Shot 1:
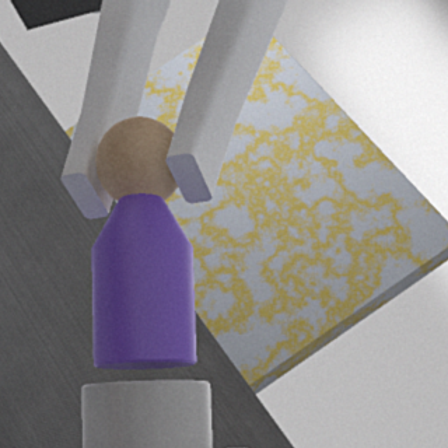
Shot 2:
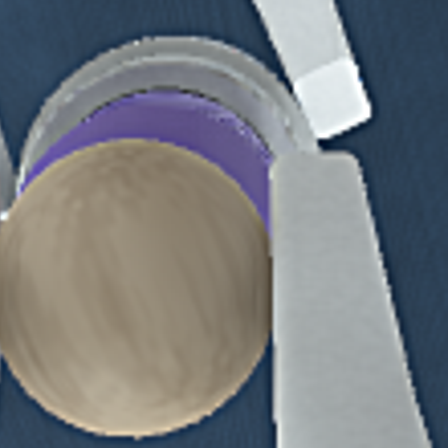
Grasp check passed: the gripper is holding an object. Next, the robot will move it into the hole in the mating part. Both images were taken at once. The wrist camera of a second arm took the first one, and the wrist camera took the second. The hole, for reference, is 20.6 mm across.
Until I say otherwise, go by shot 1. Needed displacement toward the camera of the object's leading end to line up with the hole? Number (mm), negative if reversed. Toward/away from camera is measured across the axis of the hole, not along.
0.0
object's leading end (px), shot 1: [145, 365]
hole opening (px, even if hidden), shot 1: [146, 384]
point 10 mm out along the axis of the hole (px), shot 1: [145, 333]
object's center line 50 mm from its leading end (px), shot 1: [139, 124]
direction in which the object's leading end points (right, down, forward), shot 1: [0.03, 0.99, -0.11]
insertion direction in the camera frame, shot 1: [0.03, 0.99, -0.11]
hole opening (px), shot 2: [164, 211]
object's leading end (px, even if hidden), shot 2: [163, 215]
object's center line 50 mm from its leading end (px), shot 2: [124, 305]
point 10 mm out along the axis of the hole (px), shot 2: [158, 224]
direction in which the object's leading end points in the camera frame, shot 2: [0.01, 0.11, 0.99]
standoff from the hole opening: 3.6 mm
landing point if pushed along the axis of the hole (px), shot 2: [165, 211]
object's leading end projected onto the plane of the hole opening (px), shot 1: [145, 384]
